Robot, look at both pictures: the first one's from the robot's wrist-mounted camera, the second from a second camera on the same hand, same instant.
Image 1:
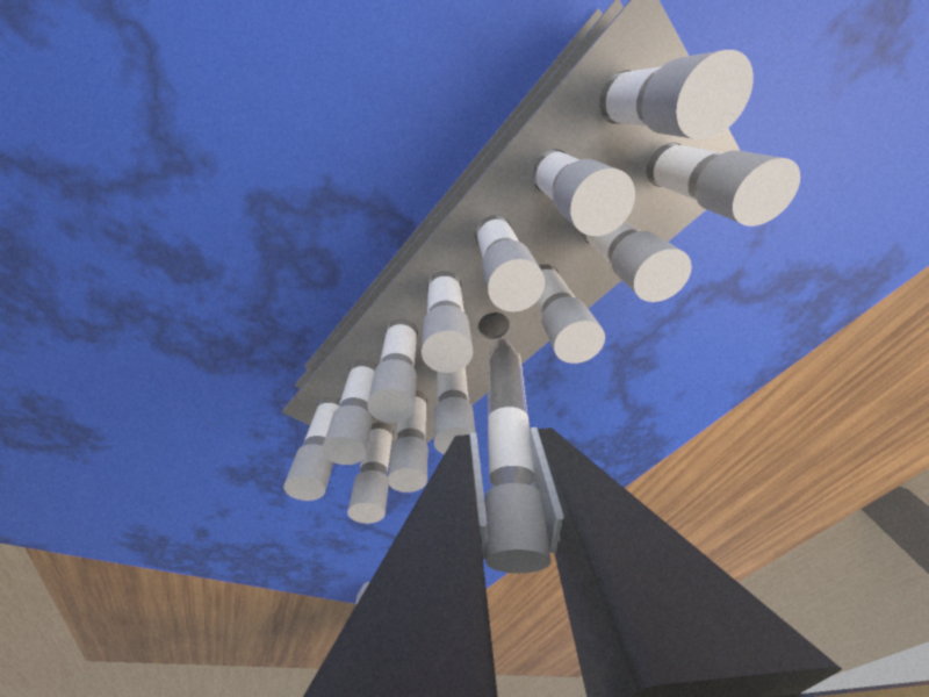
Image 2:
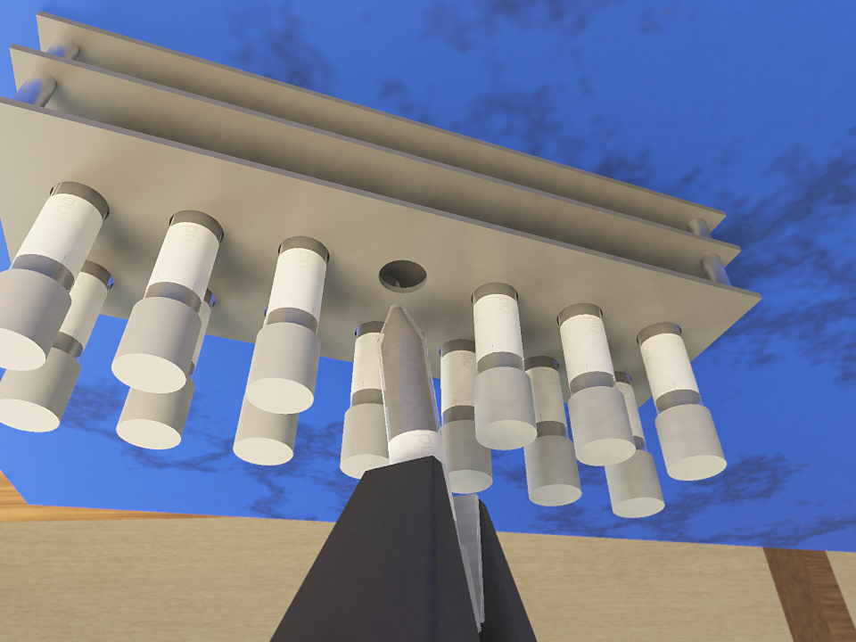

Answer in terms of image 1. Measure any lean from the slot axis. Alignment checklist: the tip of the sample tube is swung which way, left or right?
right
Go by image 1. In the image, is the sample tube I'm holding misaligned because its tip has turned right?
Yes
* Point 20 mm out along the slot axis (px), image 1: (502, 359)
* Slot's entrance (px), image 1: (493, 326)
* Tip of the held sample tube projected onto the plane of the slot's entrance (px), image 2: (397, 273)
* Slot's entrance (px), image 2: (402, 277)
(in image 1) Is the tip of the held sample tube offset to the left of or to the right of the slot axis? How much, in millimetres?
2 mm right
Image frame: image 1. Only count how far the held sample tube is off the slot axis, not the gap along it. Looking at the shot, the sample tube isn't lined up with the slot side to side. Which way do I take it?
Left
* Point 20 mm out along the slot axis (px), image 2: (400, 345)
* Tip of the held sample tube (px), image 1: (502, 340)
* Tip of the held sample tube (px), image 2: (396, 307)
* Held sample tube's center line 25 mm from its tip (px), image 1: (506, 396)
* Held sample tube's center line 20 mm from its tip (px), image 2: (407, 384)
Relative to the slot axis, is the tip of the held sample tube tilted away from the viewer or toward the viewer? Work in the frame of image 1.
Toward
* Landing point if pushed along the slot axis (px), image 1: (498, 324)
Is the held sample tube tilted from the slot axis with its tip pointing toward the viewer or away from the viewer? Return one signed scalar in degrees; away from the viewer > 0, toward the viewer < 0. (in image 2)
-2
